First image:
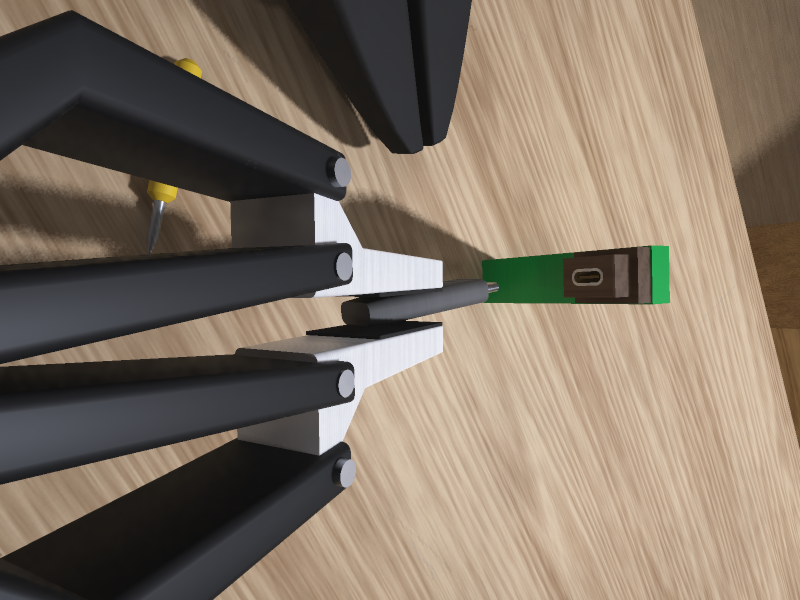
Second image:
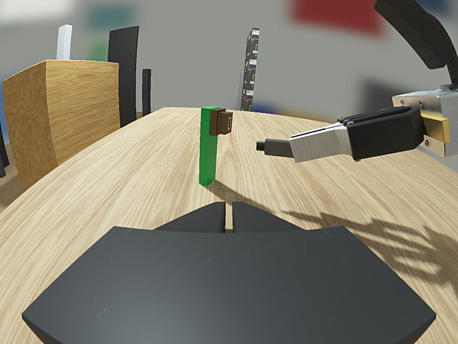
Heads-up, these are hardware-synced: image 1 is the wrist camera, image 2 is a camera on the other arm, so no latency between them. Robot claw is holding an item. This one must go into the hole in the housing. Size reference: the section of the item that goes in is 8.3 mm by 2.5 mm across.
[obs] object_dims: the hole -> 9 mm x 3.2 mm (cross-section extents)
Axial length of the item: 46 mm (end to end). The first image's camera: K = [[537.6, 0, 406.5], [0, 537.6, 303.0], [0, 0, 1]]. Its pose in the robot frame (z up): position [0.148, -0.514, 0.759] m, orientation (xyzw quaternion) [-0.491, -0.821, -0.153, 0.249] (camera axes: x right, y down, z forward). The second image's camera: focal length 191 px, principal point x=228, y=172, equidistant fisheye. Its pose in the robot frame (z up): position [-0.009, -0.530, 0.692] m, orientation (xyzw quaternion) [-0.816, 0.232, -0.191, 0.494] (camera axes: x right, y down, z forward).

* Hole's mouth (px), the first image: x=587, y=277
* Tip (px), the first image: x=488, y=286
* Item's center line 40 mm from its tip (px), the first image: x=375, y=309
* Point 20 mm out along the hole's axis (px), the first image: x=538, y=278
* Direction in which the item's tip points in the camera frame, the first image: [0.76, -0.16, 0.63]
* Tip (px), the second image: x=256, y=145
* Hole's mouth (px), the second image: x=229, y=123
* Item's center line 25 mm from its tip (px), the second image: x=287, y=148
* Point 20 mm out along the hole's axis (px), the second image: x=252, y=127
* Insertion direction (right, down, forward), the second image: [-0.91, -0.25, 0.34]
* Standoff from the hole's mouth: 24.7 mm
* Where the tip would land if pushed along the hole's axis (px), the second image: x=228, y=139
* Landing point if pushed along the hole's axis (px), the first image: x=547, y=284
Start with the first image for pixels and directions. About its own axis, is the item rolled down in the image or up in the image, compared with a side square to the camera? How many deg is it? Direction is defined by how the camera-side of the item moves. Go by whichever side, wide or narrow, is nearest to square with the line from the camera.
Down, 9.4 degrees
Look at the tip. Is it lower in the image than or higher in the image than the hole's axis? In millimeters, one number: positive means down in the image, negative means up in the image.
1.8
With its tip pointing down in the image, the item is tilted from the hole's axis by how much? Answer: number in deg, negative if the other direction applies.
-6.4
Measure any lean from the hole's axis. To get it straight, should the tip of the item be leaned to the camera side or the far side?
Lean it 5.7° to the camera side.
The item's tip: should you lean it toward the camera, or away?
toward
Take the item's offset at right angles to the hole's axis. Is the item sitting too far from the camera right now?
Yes
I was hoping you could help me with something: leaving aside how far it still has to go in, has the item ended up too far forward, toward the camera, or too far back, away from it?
back
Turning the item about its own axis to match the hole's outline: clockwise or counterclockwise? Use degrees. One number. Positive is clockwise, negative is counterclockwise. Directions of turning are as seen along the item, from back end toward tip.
-2.3
